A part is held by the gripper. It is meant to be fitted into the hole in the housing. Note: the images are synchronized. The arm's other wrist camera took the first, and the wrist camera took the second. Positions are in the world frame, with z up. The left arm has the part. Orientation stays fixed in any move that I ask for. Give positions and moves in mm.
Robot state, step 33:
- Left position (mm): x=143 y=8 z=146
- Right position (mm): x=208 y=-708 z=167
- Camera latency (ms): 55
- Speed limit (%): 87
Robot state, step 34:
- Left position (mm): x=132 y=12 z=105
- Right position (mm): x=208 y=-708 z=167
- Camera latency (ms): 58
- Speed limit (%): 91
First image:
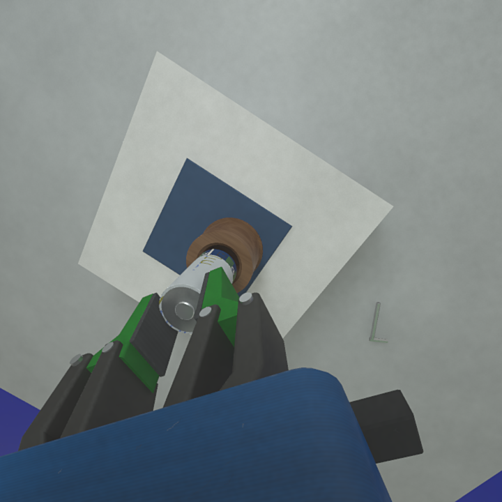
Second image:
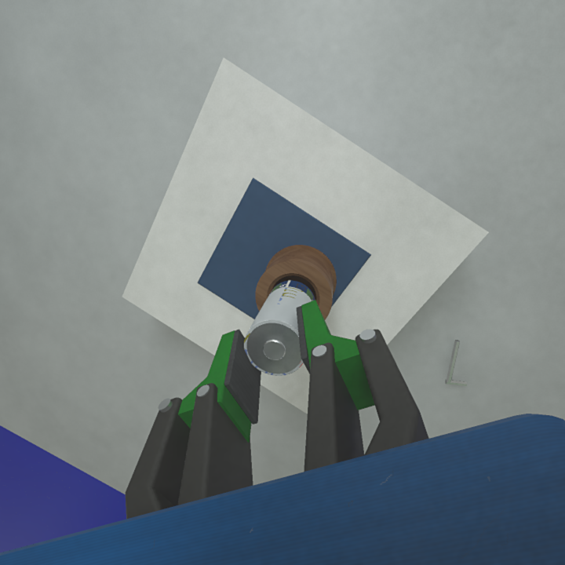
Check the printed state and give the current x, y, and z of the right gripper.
x=208 y=-708 z=167
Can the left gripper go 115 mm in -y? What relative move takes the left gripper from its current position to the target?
x=0 y=-115 z=0
